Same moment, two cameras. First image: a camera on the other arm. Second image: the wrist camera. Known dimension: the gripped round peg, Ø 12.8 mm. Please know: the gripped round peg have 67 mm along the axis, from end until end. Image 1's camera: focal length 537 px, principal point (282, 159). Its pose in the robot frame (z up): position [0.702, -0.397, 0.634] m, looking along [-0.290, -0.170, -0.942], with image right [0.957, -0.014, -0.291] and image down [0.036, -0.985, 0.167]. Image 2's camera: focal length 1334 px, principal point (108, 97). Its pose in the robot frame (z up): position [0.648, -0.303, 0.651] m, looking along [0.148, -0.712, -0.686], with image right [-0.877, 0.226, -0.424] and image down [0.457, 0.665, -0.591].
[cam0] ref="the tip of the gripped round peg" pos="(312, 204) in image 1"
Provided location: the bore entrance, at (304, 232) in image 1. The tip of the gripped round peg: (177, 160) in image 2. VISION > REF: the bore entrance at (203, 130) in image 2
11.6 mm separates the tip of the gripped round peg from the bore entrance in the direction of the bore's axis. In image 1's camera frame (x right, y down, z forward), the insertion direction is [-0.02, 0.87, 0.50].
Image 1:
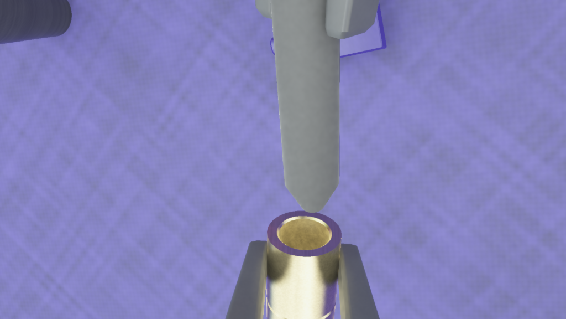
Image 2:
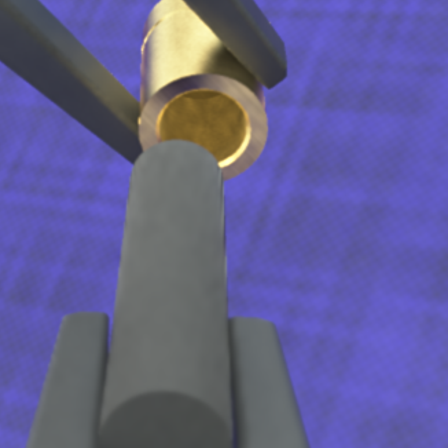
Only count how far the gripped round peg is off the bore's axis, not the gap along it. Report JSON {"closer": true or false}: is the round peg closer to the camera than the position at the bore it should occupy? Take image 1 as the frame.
{"closer": true}
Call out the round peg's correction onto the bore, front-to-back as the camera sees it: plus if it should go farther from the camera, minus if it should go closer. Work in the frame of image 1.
+4 mm
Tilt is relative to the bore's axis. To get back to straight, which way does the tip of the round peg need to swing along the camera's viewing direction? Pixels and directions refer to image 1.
Toward the camera
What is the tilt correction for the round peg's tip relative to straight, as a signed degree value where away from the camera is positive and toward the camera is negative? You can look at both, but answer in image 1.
-7.2°
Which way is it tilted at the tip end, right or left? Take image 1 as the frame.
right
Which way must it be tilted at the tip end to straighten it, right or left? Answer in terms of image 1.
left
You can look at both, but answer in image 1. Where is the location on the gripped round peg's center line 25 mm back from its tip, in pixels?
(309, 116)
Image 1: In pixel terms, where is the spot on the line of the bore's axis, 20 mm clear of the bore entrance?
(307, 165)
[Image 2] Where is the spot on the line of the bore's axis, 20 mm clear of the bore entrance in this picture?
(206, 205)
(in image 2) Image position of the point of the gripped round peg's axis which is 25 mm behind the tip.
(174, 242)
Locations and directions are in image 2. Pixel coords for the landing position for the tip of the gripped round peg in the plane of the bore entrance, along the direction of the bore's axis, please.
(177, 118)
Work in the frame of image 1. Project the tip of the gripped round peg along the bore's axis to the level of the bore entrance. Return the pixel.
(310, 242)
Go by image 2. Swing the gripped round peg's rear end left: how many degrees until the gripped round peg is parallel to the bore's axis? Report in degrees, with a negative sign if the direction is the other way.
-1.1
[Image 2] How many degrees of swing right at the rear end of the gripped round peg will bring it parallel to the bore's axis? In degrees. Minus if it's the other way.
1.1
